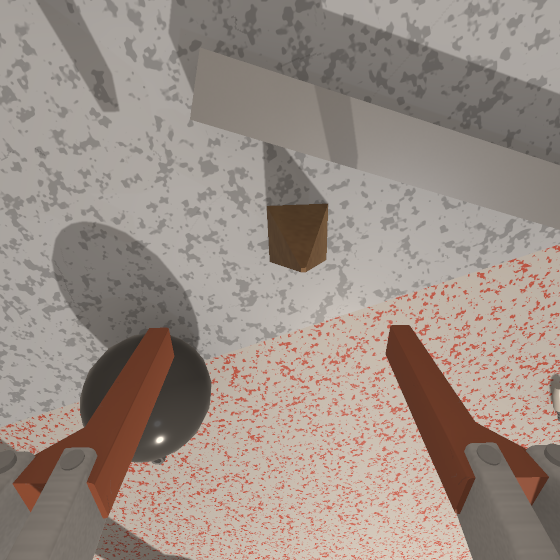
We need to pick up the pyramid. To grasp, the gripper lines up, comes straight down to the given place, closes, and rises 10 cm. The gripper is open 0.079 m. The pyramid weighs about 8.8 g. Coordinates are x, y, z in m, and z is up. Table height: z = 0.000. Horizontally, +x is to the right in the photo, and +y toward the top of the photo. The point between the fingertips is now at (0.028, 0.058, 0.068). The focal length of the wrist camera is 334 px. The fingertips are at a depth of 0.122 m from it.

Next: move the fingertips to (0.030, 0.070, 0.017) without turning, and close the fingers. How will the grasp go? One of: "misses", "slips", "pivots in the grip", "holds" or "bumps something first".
holds

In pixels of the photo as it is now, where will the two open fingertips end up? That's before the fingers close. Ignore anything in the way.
(203, 255) and (365, 254)

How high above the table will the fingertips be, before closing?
0.017 m
